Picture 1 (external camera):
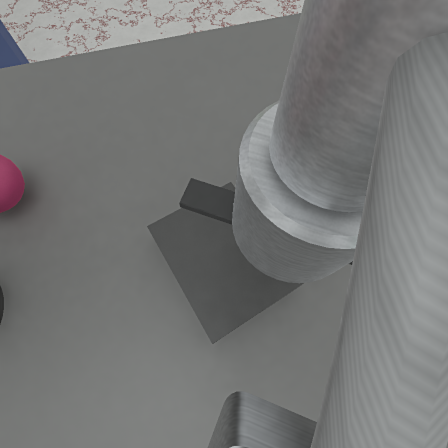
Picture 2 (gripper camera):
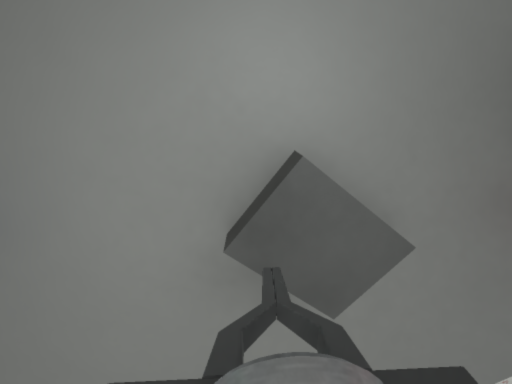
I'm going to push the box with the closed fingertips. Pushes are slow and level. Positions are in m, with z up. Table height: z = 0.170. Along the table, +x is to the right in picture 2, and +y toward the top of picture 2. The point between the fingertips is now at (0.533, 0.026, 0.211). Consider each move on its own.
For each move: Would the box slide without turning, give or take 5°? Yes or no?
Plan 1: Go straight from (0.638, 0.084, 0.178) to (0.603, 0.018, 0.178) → No
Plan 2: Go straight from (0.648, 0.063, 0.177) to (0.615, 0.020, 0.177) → No
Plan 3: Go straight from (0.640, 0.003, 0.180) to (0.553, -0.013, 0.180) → No
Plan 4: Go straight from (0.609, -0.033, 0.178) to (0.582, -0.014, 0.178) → No
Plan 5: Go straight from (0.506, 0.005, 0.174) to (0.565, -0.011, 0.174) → No
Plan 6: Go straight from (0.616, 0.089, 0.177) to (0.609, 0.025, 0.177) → No
